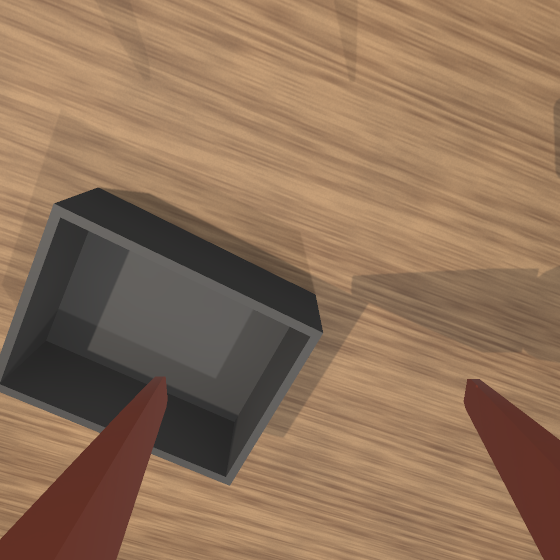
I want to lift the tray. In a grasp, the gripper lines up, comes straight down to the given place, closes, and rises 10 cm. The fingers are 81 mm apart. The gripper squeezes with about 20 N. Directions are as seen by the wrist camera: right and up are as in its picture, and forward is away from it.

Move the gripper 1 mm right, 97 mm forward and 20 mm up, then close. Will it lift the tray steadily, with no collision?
Yes.
